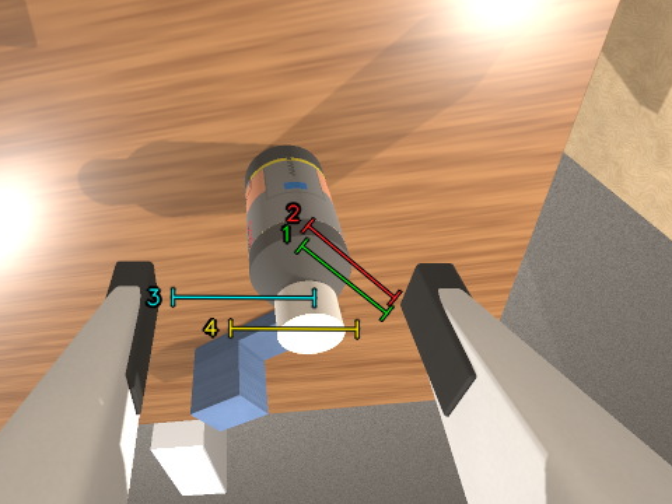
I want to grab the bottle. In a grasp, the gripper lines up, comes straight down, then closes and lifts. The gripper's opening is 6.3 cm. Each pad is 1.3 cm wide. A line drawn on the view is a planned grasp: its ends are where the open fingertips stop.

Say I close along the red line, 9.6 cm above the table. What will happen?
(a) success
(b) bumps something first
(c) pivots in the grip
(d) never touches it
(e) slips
d
